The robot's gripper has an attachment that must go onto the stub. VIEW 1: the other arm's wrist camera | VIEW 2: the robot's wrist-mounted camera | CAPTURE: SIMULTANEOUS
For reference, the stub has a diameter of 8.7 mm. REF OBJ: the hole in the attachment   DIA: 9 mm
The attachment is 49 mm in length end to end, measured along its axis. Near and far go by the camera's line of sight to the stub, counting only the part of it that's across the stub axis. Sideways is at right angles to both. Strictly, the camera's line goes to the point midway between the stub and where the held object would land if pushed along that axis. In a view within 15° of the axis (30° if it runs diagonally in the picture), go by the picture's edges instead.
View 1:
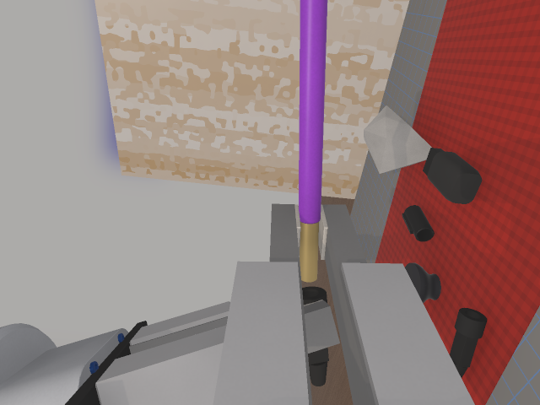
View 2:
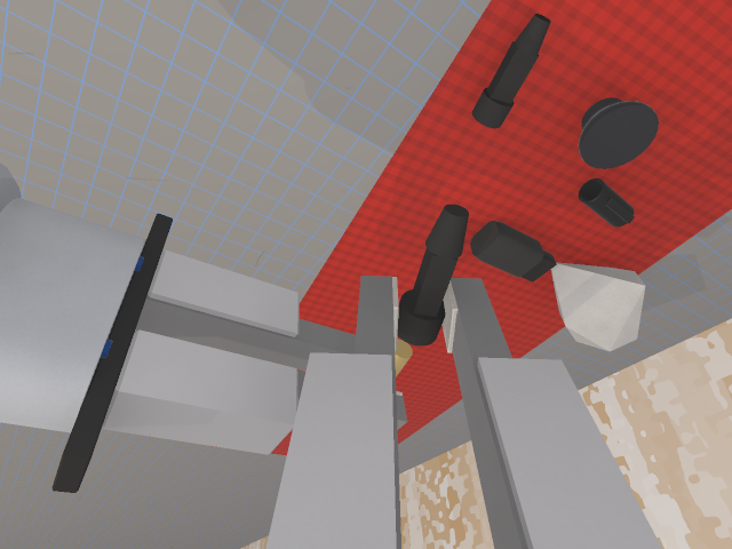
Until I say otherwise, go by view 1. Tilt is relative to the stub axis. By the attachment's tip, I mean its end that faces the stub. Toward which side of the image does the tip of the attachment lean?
Left
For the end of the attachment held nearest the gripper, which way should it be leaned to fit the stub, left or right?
left
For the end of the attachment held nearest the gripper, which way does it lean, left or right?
right
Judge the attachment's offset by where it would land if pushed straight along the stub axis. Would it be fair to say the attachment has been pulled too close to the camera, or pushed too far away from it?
pushed
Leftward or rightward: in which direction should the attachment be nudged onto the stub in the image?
Leftward
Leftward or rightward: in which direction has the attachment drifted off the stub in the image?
Rightward
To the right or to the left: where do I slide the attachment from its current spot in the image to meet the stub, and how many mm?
To the left, 1 mm
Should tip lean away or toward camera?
toward
